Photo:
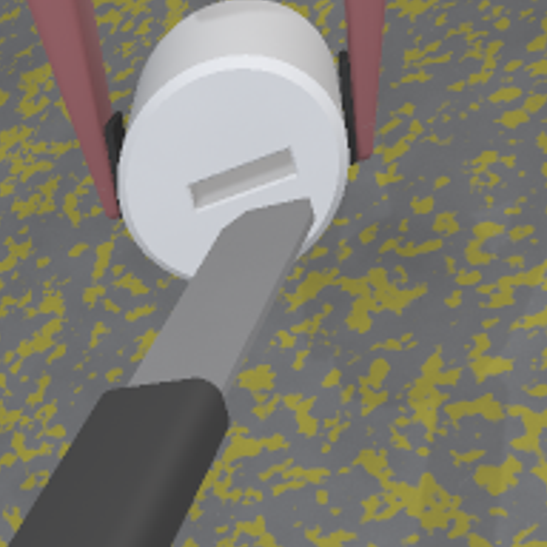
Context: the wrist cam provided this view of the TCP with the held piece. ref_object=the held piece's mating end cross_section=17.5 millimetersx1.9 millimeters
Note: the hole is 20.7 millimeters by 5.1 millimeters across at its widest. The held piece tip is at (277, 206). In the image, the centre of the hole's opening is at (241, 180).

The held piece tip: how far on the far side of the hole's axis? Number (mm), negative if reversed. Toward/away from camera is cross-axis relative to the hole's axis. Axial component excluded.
-1.1

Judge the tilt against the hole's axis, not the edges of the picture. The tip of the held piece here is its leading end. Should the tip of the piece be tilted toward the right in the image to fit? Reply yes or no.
no

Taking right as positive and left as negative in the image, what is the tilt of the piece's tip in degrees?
14°

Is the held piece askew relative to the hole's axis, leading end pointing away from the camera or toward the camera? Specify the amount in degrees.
toward, 2°
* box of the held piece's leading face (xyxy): [246, 196, 309, 215]
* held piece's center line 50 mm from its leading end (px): (205, 336)
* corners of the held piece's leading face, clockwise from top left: (246, 210), (308, 196), (309, 201), (247, 215)
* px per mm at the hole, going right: 5.0
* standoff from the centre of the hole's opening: 18.5 mm
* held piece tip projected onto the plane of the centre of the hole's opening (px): (276, 171)
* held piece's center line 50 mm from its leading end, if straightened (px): (281, 325)
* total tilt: 14°
